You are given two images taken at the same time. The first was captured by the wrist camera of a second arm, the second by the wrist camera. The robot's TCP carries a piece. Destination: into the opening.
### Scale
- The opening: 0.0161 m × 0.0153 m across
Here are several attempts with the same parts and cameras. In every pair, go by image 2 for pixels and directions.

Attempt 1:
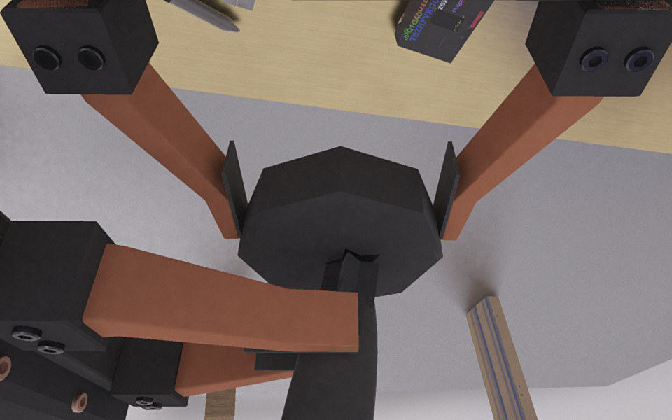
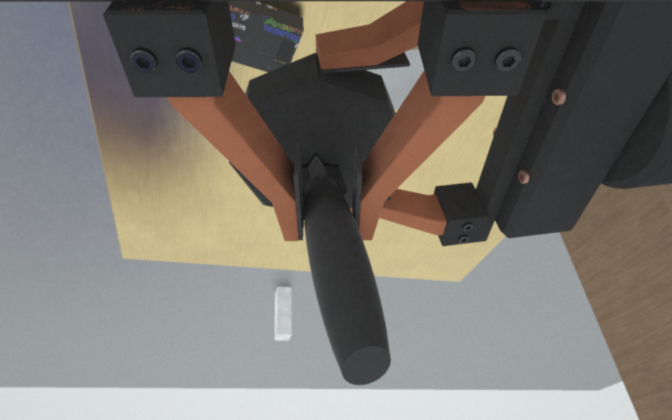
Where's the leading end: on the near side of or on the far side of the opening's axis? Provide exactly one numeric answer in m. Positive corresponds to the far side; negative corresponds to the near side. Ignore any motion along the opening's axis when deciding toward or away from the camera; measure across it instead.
-0.0001
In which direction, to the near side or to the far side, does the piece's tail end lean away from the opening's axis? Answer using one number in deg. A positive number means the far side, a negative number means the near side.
-9
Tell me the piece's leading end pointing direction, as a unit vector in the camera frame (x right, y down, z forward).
[-0.18, -0.62, 0.76]
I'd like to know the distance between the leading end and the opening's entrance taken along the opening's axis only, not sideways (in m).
0.0016 m

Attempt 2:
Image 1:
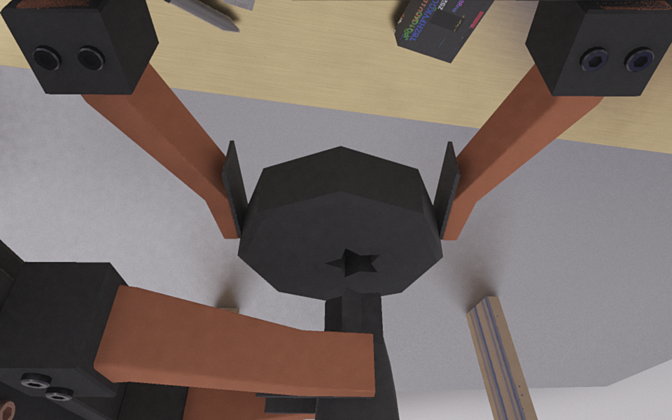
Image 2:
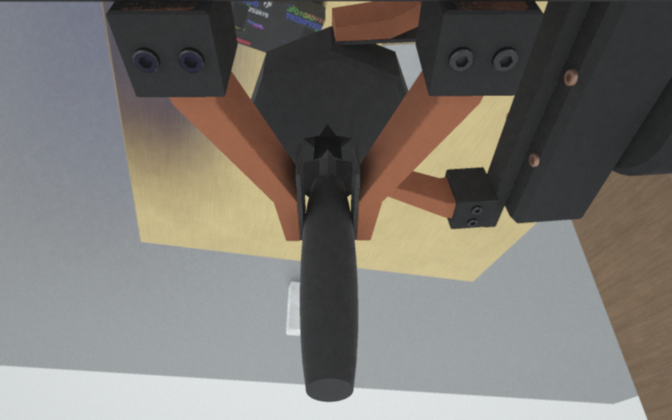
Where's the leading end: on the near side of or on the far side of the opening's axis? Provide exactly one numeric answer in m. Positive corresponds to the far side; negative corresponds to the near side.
0.0000
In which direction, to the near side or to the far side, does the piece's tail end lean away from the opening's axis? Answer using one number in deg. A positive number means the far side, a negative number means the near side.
0
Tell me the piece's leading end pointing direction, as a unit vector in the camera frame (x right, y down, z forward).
[-0.02, -0.75, 0.66]
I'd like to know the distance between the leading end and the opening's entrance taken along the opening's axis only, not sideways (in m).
0.0110 m

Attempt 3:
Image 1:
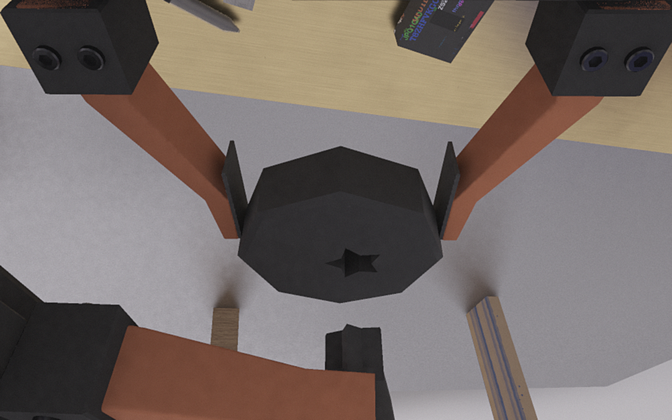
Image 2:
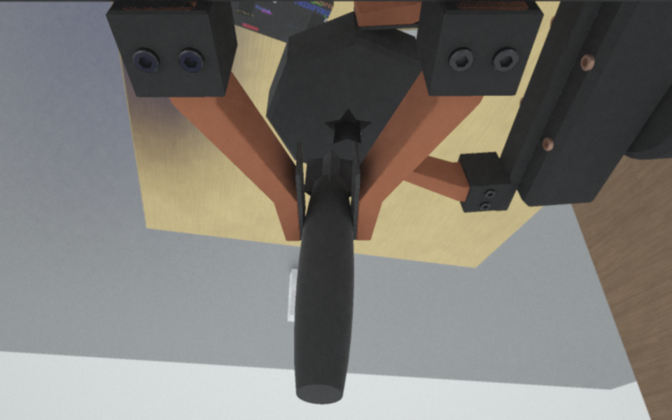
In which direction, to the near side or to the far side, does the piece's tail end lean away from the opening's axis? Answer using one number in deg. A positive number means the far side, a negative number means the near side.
1
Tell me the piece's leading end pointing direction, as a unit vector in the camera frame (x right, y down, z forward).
[0.03, -0.78, 0.63]
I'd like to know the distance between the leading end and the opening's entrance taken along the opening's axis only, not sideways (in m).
0.0178 m

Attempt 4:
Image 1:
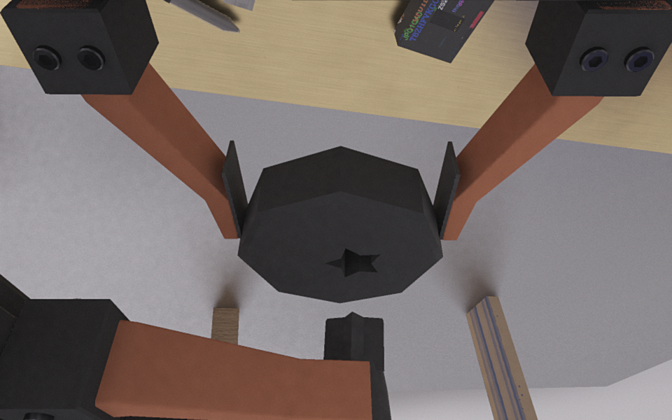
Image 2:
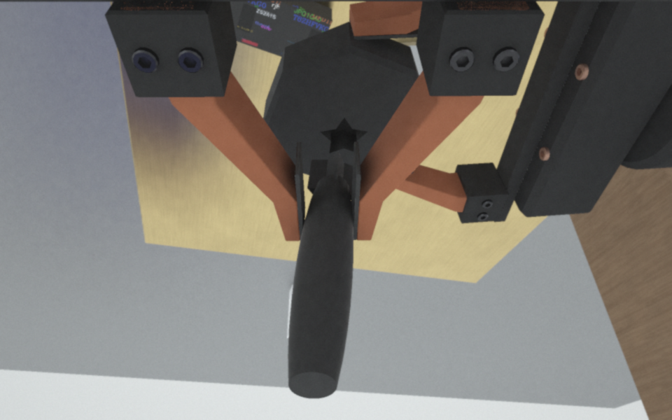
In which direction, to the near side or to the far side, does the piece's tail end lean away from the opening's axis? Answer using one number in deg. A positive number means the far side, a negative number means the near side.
-2
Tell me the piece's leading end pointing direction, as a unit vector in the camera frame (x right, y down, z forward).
[0.06, -0.72, 0.69]
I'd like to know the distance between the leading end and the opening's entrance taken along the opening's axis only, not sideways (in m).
0.0154 m
